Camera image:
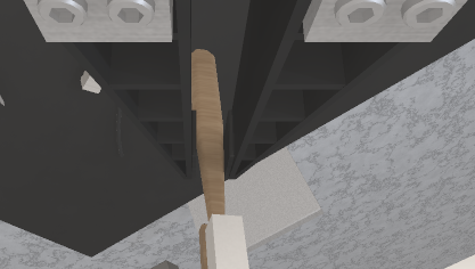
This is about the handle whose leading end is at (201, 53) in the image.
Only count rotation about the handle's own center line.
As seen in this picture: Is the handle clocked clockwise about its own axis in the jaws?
Yes

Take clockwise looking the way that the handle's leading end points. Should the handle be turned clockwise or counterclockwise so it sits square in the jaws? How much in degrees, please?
11° counterclockwise

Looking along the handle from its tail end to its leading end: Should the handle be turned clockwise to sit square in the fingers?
No
